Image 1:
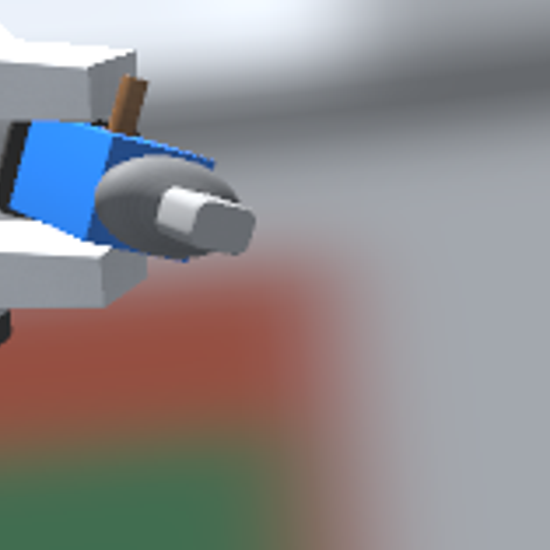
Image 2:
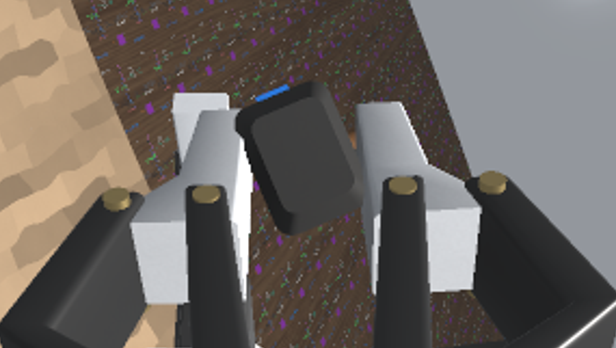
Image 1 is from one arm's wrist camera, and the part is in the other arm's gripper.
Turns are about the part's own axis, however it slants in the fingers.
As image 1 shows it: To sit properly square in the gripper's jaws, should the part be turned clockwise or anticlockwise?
Anticlockwise
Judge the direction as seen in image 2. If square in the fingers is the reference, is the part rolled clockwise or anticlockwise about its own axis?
Anticlockwise
